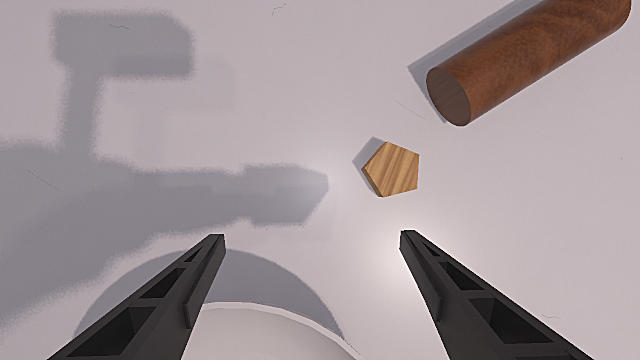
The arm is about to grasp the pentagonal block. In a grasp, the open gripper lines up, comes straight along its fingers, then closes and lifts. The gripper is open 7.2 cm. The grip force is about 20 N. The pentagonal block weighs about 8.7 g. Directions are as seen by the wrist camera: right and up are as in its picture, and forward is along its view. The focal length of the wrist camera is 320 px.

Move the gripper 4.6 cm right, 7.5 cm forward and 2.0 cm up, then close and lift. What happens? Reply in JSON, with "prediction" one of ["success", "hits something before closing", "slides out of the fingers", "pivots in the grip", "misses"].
{"prediction": "success"}
